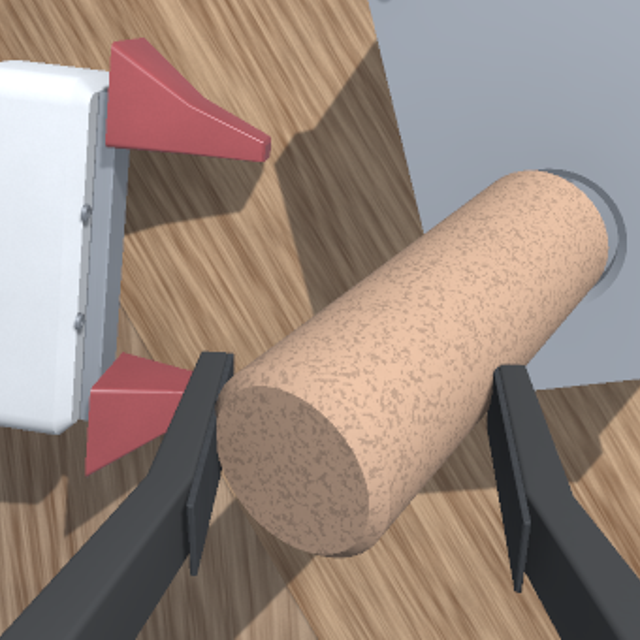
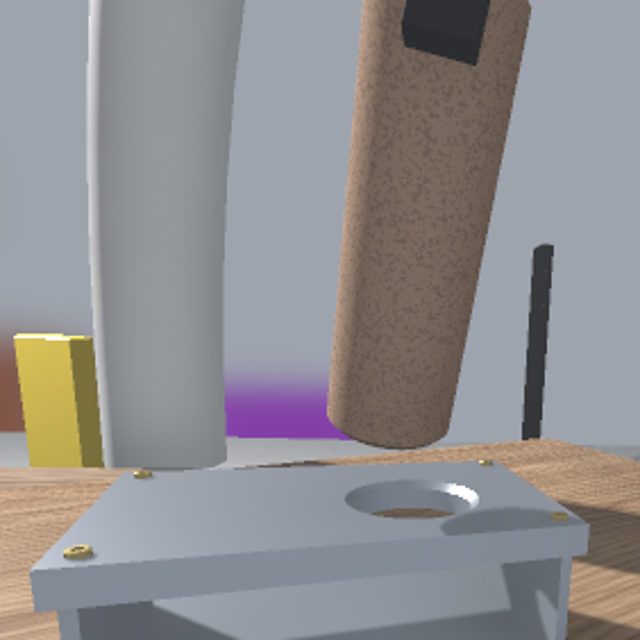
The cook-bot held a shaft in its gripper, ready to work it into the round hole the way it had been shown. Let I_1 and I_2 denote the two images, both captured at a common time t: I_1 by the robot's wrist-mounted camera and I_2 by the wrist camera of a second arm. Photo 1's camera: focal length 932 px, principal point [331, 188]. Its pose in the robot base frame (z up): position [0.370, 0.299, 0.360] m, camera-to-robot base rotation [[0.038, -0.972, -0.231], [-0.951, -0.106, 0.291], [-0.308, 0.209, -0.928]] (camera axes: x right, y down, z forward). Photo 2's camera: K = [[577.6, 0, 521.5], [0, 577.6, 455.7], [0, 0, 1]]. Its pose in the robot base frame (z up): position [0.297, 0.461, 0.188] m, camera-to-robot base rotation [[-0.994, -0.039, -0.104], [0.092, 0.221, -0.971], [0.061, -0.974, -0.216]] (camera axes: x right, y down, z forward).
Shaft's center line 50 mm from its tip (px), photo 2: [418, 218]
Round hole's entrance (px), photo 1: [550, 240]
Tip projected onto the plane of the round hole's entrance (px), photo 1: [549, 213]
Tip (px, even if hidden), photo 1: [541, 234]
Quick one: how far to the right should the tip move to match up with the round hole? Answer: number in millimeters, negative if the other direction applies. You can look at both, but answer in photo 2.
7
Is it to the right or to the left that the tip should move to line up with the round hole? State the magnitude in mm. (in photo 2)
Right, 7 mm
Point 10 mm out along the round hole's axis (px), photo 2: [414, 460]
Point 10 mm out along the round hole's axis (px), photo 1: [546, 252]
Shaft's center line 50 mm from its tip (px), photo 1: [433, 335]
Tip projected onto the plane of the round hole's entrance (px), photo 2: [387, 497]
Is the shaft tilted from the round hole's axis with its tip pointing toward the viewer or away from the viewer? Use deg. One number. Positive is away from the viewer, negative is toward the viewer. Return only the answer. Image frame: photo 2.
16
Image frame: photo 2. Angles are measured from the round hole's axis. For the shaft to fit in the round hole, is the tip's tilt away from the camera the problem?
Yes
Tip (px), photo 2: [388, 424]
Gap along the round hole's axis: 19 mm
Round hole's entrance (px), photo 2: [413, 497]
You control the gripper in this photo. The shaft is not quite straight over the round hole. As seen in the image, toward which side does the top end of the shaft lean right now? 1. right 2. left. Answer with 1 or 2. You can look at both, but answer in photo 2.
1
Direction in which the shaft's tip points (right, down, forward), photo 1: [0.55, -0.32, 0.77]
